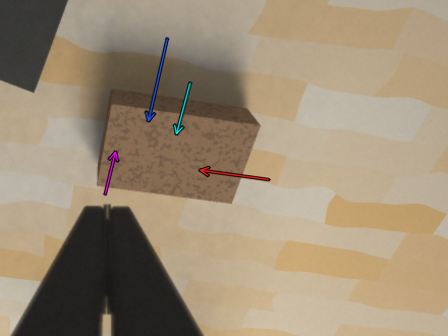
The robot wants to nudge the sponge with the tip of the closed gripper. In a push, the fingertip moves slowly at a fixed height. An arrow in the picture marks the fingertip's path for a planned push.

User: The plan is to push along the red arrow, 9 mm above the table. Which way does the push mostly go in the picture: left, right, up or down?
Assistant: left

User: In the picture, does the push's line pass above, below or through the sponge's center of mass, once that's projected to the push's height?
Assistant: Below it

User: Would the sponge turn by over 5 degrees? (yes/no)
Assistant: yes
